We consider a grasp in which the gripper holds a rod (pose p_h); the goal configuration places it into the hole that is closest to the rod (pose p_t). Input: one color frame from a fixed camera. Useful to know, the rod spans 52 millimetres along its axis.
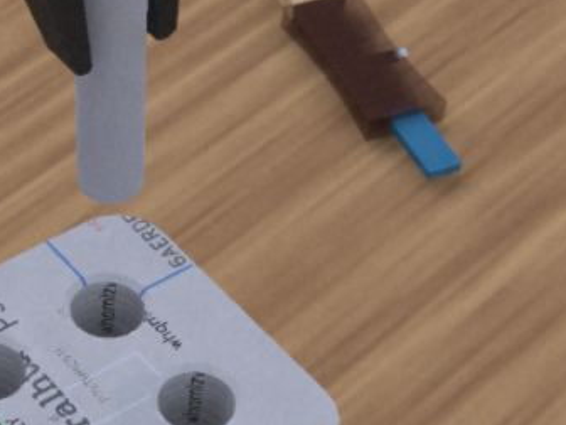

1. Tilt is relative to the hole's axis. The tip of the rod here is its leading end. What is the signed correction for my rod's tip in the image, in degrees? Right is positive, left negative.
-2°
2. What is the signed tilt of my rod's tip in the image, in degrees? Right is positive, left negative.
2°
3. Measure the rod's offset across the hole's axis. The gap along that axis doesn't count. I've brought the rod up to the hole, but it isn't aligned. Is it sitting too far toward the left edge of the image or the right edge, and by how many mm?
The left edge, 0.6 mm
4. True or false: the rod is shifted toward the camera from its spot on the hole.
False
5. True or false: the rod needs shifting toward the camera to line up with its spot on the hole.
True
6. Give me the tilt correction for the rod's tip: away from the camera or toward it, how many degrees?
Toward the camera, 6°
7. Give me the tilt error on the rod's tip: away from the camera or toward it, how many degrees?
Away from the camera, 6°
